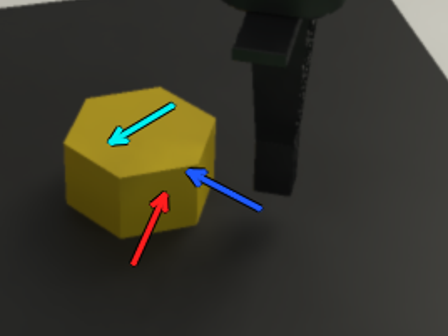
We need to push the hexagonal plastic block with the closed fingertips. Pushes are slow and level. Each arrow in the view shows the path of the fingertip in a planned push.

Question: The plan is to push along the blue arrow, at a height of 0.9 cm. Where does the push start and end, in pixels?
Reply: From (259, 208) to (189, 171)

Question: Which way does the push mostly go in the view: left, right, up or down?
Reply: left

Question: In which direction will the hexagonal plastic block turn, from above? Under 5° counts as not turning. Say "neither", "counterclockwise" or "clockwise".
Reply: counterclockwise
